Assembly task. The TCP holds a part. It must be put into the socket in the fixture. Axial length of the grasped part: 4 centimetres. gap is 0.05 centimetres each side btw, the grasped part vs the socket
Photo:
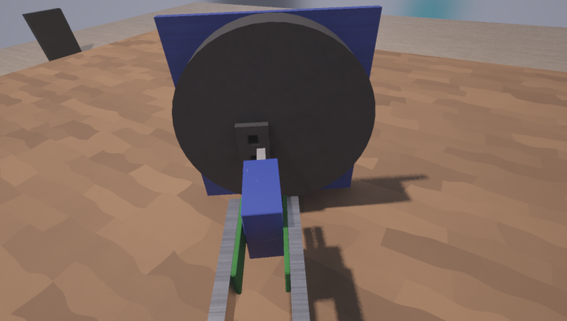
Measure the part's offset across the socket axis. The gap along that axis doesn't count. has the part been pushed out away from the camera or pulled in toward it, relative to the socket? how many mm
pulled in toward the camera, 1.6 mm
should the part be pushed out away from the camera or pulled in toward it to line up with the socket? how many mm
pushed out away from the camera, 1.6 mm
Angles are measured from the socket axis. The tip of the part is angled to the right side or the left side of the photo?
It is angled to the left side.
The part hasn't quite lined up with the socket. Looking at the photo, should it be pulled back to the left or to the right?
It should be pulled back to the left.
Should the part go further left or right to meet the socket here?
left
